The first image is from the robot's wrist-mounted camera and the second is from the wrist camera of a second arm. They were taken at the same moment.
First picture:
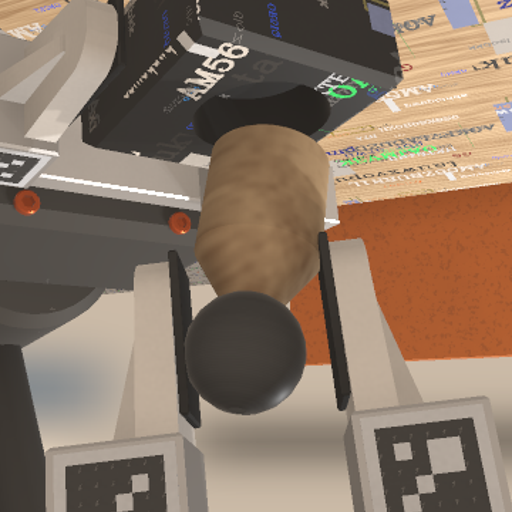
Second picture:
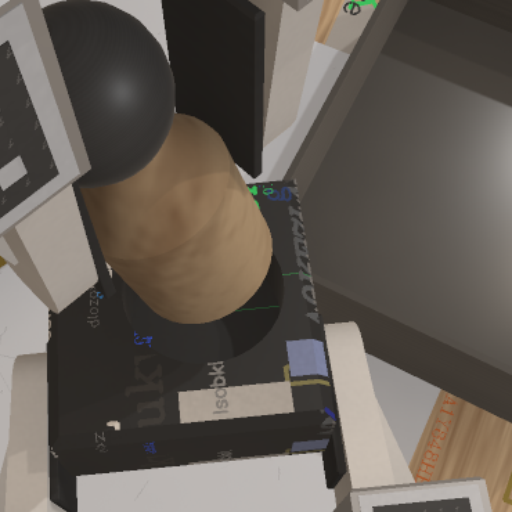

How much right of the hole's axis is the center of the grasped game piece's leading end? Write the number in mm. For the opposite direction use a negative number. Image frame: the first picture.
0.5
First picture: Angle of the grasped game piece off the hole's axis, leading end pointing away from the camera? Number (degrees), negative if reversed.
12.4
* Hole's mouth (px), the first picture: x=261, y=118
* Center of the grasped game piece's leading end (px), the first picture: x=270, y=160
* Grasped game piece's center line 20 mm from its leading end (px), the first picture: x=255, y=271
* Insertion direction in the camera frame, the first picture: [-0.11, -0.93, 0.34]
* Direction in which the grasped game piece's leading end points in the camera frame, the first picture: [0.11, -0.85, 0.52]
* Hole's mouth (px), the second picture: x=202, y=287
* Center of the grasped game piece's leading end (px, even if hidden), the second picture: x=203, y=259
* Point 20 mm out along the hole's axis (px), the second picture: x=195, y=209
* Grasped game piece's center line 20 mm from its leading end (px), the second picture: x=140, y=172
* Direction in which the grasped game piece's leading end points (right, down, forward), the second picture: [0.34, 0.38, 0.86]
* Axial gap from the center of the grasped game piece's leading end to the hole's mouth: 7.4 mm
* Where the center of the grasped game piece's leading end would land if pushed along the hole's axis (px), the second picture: x=205, y=285
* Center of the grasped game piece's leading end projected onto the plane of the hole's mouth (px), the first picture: x=265, y=118
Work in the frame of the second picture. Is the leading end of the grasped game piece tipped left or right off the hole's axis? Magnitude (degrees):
17.1° right
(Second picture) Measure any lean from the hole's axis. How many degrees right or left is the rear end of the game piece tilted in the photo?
17.1° left.
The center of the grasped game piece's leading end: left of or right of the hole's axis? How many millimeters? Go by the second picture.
0.4 mm right
